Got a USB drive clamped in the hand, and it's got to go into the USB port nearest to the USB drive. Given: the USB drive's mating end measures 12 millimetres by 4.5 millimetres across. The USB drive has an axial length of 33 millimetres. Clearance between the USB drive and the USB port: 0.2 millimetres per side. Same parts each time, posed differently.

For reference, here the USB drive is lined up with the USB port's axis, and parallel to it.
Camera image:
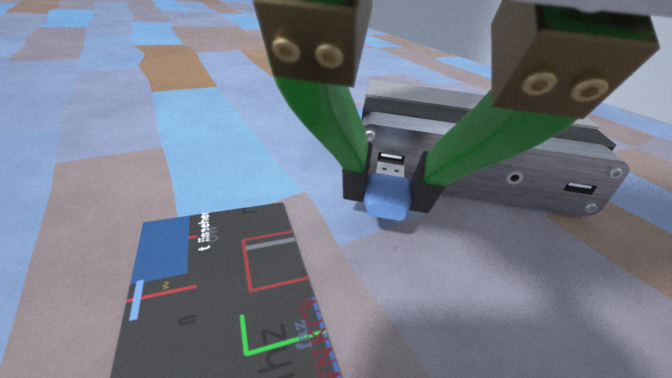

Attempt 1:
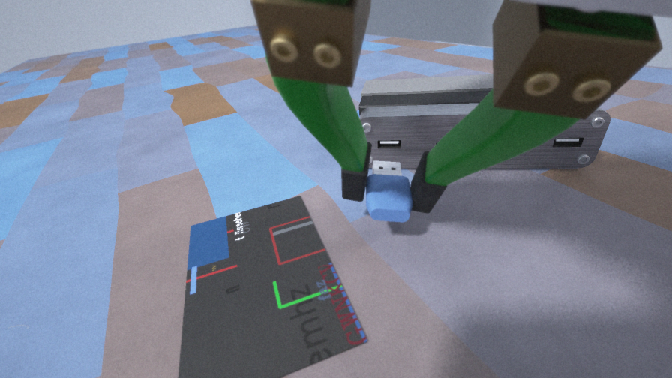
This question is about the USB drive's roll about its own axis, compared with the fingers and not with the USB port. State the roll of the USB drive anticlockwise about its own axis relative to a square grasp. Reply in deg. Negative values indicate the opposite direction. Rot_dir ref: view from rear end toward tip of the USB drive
1.8

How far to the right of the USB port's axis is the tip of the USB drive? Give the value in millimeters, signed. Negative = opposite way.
-0.5

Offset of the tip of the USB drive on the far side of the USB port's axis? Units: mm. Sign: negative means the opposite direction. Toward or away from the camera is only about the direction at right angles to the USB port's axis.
-4.2

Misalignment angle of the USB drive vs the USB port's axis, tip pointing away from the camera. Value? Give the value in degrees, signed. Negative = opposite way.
-4.6

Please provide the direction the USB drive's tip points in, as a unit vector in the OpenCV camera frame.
[0.06, -0.64, 0.77]

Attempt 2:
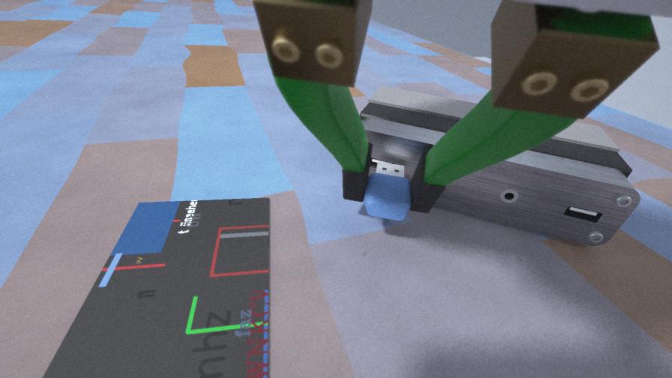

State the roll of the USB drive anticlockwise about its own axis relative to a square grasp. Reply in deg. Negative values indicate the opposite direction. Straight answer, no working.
0.0

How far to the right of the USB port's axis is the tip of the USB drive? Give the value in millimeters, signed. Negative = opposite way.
4.3

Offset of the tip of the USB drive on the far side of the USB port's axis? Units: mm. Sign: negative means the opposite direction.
-3.3

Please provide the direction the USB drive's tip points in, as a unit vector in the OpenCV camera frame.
[0.17, -0.57, 0.81]

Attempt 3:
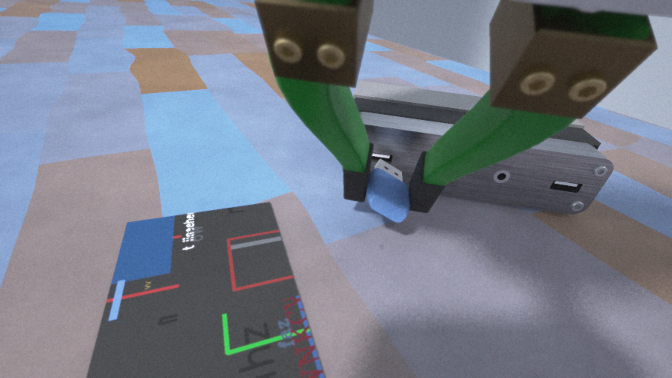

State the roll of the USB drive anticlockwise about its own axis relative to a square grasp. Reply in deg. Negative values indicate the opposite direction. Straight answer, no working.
-25.2

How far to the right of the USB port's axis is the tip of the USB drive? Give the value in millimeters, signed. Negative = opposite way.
4.8

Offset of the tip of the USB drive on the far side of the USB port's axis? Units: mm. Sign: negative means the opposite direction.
0.9

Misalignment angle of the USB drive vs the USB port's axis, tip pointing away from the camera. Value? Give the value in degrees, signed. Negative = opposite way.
1.8

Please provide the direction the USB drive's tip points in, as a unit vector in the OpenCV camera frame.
[0.12, -0.53, 0.84]

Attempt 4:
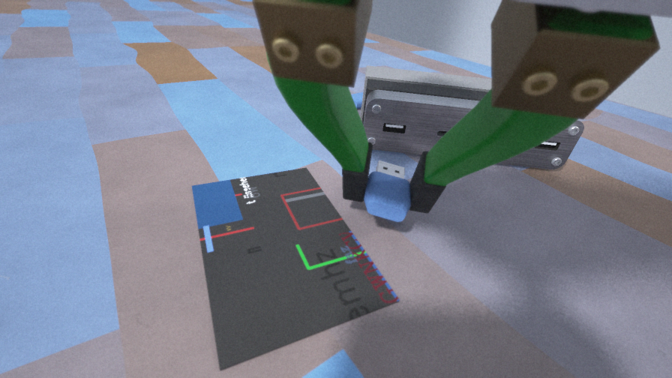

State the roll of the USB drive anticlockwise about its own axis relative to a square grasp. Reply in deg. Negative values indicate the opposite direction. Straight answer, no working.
-8.0

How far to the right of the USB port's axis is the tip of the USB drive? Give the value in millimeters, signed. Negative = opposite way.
-4.4

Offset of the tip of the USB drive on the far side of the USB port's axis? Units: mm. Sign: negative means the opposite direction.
0.6

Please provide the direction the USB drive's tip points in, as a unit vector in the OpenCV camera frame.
[0.17, -0.57, 0.81]

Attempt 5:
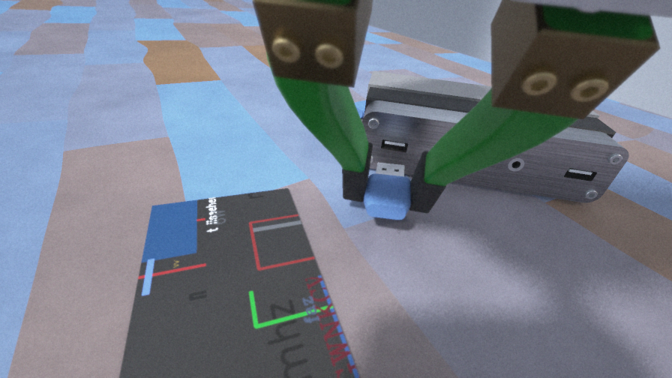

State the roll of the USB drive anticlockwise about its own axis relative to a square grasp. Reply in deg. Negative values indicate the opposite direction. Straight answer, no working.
3.9

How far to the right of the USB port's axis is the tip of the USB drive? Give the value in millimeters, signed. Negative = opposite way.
-1.0

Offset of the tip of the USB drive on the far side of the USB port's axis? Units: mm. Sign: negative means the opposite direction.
3.7

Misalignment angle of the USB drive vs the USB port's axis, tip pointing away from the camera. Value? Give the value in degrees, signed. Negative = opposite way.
0.0

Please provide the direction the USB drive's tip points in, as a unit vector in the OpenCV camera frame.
[0.18, -0.56, 0.81]
